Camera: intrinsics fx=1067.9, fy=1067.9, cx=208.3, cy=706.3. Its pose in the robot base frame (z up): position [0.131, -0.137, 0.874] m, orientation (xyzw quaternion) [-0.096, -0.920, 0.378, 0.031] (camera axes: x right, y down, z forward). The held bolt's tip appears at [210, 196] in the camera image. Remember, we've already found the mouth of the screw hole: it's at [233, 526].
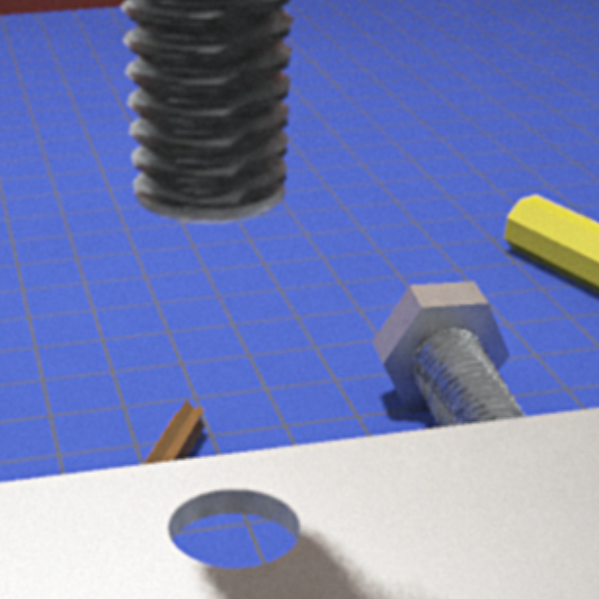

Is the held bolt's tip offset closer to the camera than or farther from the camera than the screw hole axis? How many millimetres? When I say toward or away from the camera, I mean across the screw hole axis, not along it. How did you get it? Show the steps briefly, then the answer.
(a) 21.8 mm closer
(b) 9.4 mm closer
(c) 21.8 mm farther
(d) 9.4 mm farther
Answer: Tip at [210, 196], screw hole at [233, 526]
Gap along the axis ≈ 44.4 mm
Pushed straight in, it lands at [214, 490]
Its miss has a component of 35.6 px farther from the camera
Scale that way ≈ 3.77 px/mm
Offset = 35.6 / 3.77 = 9.4 mm
Final answer: d
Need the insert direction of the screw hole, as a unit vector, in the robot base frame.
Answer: [0.00, 0.00, -1.00]
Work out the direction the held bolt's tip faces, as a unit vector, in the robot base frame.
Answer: [0.01, 0.01, -1.00]
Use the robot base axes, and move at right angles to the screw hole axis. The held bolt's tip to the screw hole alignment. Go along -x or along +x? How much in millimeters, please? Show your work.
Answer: Move right ≈ 3.0 mm, along [-0.98, 0.21, 0.00]
Move farther from the camera ≈ -9.4 mm, along [-0.21, -0.98, 0.00]
x: 3.0 × -0.98 + -9.4 × -0.21 = -1.0 mm
Final answer: -x, 1.0 mm
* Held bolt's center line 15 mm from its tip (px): [208, 63]
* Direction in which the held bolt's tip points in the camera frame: [0.01, 0.71, 0.70]
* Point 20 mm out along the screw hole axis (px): [234, 406]
